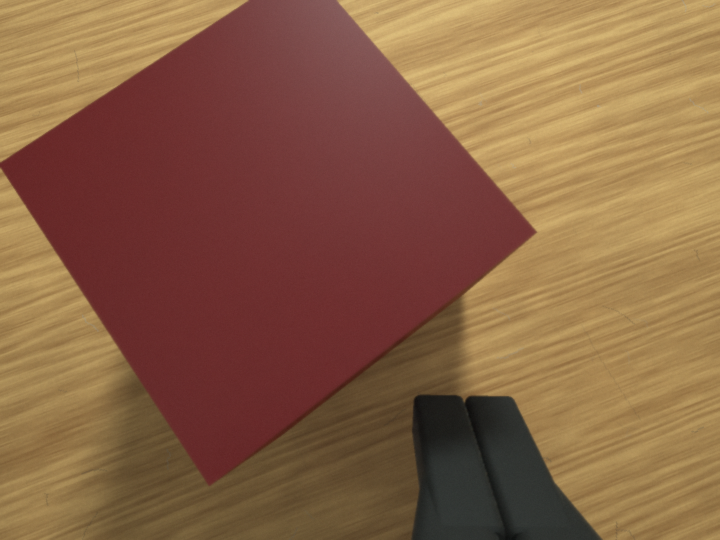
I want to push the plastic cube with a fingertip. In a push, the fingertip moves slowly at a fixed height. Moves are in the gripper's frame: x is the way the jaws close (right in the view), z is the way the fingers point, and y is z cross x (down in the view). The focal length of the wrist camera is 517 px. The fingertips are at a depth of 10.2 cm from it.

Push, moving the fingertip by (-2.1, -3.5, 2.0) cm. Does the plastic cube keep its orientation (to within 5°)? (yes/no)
no

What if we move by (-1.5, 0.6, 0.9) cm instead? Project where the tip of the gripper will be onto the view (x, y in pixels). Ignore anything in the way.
(384, 417)
